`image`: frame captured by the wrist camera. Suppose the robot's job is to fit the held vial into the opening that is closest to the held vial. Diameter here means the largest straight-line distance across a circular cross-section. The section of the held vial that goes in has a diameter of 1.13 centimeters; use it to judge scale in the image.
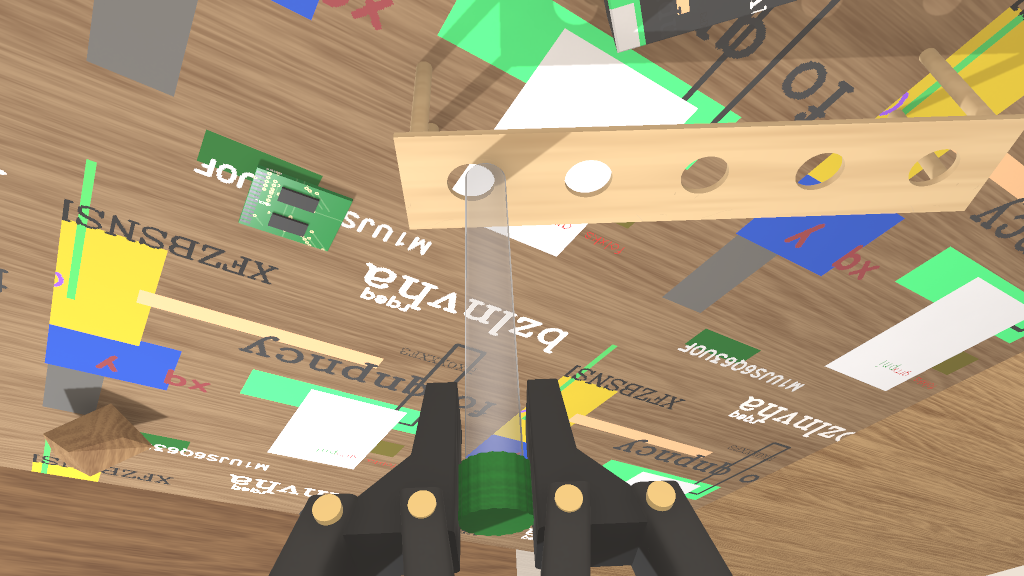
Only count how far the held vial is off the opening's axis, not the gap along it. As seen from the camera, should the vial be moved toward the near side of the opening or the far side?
far
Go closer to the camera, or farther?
Farther.
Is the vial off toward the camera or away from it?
toward
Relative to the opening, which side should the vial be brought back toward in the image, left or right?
Left
